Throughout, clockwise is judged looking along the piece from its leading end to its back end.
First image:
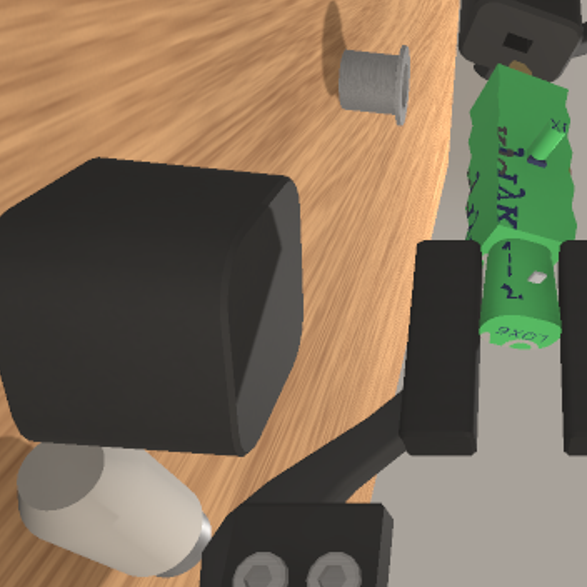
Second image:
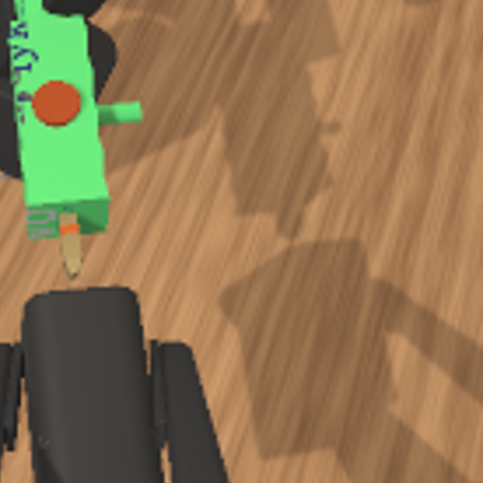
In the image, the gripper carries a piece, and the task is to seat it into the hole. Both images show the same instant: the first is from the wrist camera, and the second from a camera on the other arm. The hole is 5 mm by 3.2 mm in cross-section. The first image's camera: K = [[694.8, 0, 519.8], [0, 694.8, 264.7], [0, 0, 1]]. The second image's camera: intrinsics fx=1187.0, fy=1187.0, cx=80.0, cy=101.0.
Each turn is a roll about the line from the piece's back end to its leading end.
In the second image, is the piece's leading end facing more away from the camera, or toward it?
Toward
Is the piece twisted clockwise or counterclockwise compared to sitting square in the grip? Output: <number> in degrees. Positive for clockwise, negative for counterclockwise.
-26
